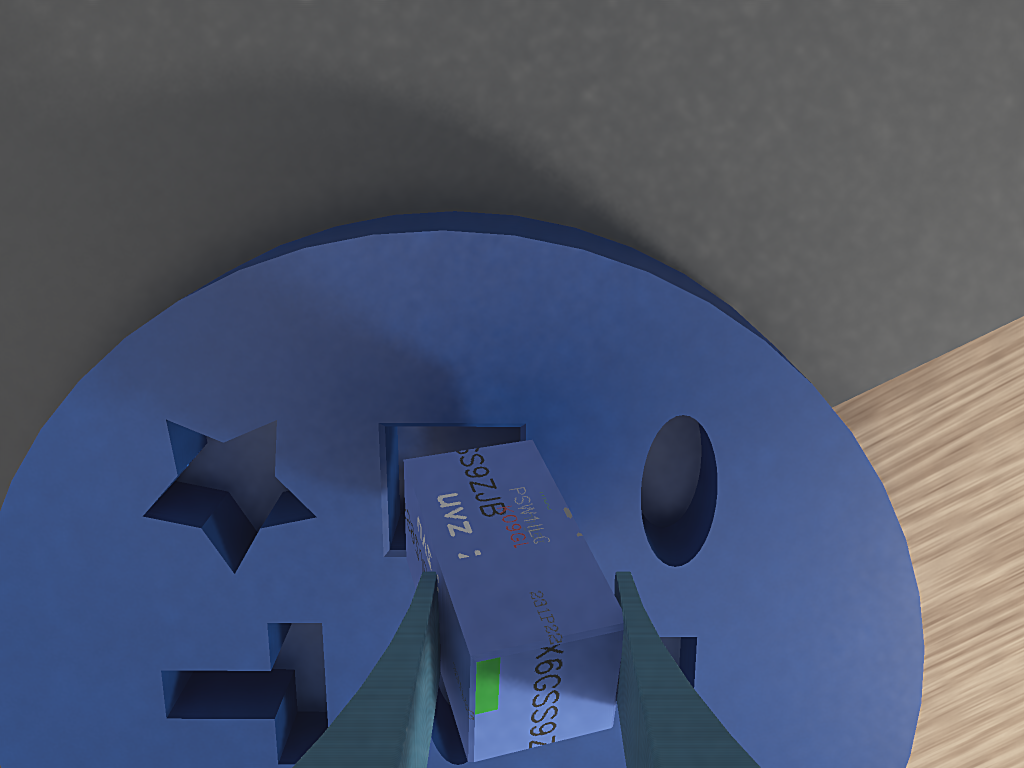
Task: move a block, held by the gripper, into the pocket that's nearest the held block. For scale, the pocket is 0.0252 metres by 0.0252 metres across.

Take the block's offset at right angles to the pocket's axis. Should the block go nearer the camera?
No
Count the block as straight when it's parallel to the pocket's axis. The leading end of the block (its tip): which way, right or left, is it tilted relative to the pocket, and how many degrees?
Left, 20°
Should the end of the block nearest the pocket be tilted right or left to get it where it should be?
right
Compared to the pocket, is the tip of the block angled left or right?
Left.
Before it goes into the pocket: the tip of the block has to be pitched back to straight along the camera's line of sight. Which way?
Away from the lens
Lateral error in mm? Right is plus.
3 mm
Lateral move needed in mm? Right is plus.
-3 mm
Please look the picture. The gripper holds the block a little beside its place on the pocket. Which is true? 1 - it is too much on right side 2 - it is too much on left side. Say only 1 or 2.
1
